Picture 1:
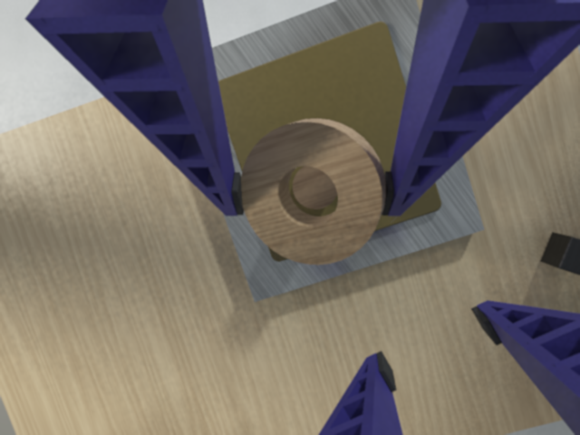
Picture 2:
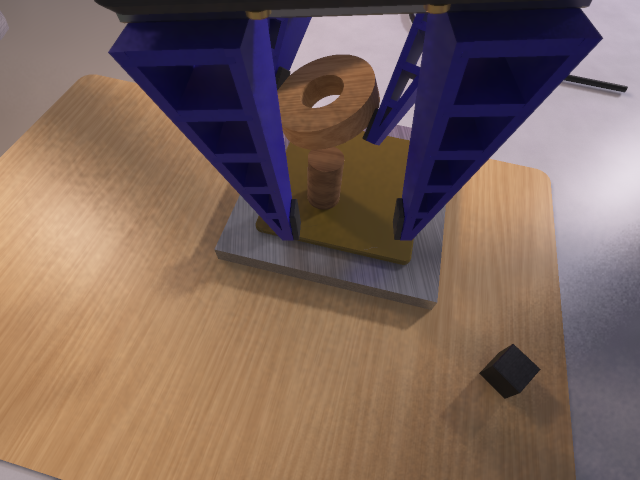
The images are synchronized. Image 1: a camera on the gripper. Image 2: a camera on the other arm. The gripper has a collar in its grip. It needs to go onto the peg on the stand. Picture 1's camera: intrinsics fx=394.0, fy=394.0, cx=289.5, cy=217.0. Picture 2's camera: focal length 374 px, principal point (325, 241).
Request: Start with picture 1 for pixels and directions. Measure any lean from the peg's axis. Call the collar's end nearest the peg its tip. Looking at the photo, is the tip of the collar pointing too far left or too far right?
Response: It's pointing too far right.
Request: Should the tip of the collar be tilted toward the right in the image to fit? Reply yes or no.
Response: no
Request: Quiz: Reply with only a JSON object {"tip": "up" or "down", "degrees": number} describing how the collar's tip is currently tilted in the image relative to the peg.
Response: {"tip": "up", "degrees": 12}
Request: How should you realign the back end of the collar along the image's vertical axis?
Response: Tilt it up
